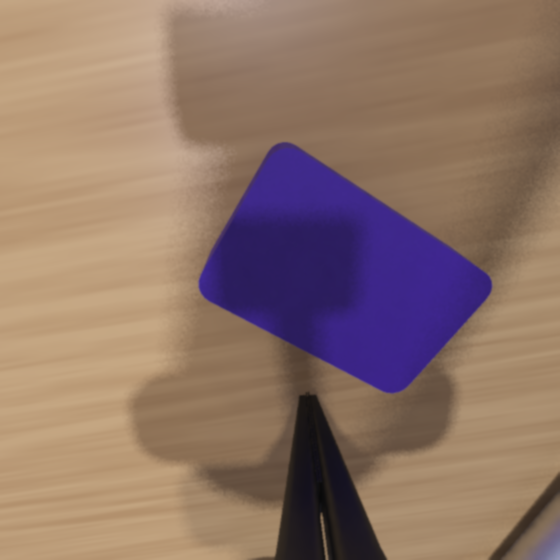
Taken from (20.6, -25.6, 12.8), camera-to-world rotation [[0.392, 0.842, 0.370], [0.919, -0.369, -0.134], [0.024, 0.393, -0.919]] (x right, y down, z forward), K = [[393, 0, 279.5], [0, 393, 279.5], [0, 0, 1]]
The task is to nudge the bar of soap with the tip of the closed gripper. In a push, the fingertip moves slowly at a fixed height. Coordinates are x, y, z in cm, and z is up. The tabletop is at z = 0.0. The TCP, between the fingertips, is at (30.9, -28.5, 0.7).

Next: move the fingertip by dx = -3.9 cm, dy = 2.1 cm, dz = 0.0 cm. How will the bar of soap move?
It slides along with almost no turn.

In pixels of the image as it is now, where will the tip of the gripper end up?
(321, 306)
